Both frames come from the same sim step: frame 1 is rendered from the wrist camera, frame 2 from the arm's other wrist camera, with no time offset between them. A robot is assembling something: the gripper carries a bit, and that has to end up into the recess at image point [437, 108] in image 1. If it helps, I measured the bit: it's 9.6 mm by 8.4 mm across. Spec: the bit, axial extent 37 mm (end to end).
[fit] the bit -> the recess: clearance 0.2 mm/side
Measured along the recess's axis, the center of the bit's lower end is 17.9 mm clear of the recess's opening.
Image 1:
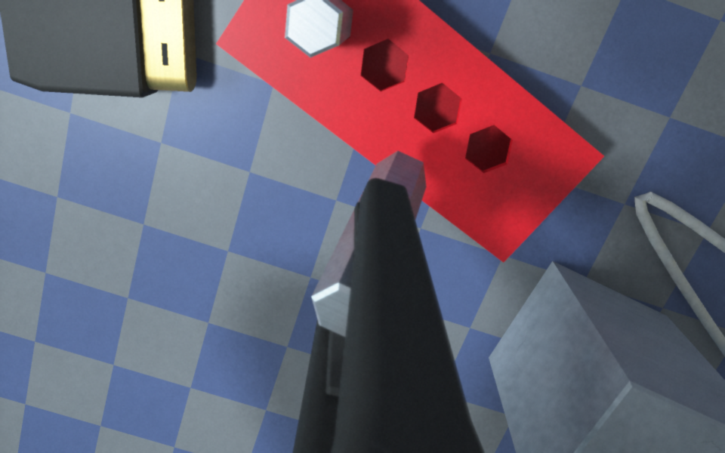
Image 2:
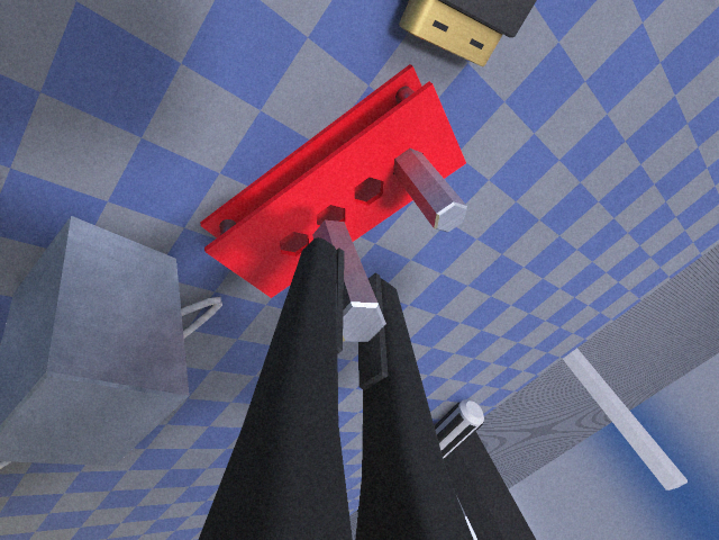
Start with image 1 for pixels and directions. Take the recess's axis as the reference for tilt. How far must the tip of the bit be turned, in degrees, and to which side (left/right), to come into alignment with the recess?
12.4 degrees, left
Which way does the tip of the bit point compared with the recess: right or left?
Right
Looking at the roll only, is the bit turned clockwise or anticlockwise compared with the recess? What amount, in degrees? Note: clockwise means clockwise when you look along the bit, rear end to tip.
anticlockwise, 15.1°
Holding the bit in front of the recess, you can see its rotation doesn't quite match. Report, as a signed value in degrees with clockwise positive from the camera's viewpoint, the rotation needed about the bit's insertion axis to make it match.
+15.1 degrees
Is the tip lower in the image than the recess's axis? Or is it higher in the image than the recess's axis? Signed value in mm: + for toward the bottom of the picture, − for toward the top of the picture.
8.6
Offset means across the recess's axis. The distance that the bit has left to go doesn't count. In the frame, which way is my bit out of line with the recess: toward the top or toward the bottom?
bottom
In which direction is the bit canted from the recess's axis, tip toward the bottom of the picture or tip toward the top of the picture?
up
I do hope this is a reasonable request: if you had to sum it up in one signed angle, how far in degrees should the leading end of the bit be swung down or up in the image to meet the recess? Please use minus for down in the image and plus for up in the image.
-14.1°
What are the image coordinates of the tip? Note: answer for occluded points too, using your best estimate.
(402, 173)
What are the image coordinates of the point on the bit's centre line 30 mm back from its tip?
(358, 280)
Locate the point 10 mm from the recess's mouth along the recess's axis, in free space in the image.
(442, 117)
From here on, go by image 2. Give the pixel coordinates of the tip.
(331, 235)
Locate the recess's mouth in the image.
(331, 218)
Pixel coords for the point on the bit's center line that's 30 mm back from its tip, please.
(353, 302)
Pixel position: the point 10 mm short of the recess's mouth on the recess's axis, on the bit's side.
(341, 240)
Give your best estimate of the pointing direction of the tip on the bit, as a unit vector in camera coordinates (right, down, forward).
[-0.17, -0.48, 0.86]
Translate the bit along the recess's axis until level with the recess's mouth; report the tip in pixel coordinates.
(312, 194)
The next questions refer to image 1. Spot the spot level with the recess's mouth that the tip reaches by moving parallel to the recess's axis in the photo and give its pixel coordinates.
(400, 150)
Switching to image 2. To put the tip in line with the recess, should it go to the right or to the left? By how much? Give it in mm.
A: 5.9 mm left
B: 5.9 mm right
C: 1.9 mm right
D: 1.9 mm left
C
